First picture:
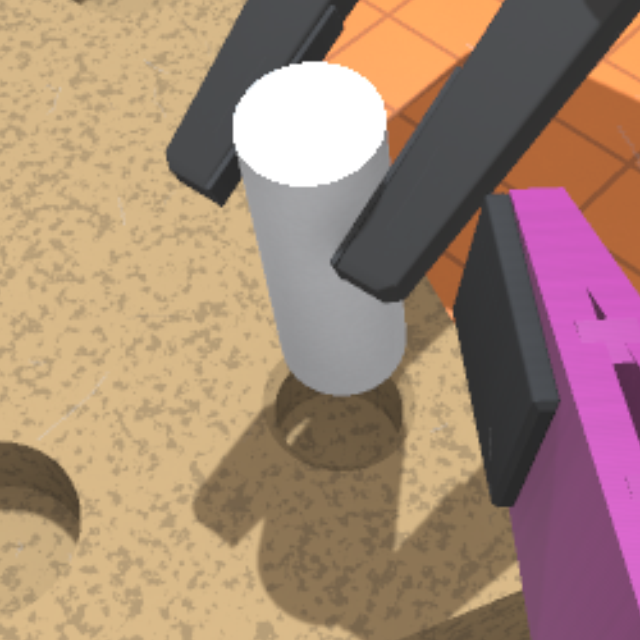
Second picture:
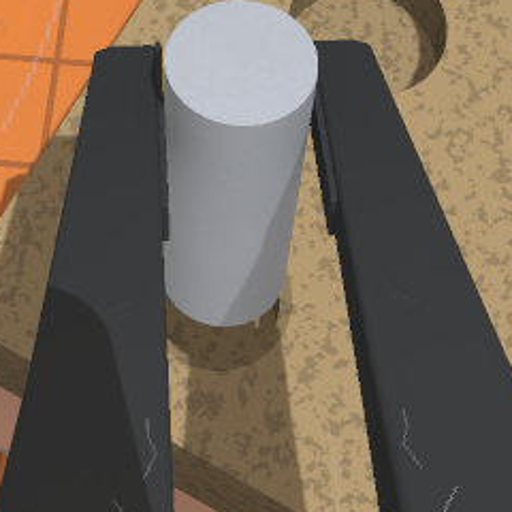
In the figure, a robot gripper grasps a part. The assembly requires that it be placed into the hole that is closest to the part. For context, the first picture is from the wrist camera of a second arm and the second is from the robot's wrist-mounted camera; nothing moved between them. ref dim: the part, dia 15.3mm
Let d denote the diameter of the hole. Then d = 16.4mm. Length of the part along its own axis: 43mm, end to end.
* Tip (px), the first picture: (343, 337)
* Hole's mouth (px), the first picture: (339, 401)
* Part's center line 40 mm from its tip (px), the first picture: (311, 141)
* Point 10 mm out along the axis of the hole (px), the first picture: (340, 355)
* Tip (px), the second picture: (222, 268)
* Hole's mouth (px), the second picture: (217, 295)
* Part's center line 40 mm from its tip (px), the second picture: (239, 79)
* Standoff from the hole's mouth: 13 mm
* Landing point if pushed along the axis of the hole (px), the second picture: (219, 301)
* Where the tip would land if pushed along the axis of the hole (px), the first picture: (341, 396)
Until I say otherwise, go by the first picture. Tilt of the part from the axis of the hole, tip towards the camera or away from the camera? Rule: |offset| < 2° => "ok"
Away
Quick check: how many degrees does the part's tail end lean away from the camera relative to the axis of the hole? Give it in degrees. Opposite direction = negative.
-7
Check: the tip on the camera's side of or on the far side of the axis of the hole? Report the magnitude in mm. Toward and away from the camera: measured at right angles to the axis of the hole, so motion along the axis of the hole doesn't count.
Far side, 1 mm
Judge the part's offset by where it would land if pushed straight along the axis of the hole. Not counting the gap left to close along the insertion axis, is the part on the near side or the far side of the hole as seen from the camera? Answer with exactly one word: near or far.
far
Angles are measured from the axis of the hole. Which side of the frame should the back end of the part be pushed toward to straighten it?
Right
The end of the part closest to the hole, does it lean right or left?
It leans right.
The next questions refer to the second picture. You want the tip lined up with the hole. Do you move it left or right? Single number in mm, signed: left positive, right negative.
0
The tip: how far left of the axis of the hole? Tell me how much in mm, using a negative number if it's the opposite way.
0
